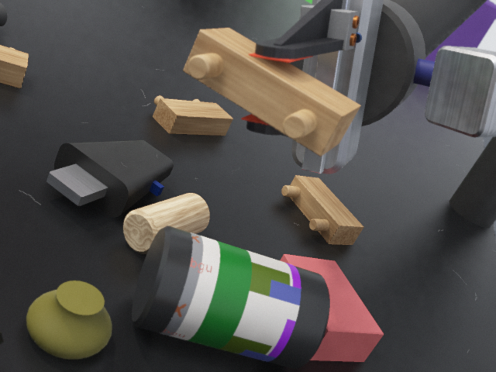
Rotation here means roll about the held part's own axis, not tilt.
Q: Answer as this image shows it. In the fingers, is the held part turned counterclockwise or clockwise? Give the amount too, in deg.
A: clockwise, 20°
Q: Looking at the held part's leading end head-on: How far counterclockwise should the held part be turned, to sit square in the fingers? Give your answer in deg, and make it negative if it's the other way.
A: 20
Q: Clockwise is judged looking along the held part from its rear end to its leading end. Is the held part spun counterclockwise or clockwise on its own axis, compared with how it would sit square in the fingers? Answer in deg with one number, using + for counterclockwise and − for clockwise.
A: 20
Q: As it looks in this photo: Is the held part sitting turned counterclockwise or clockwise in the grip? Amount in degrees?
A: clockwise, 20°
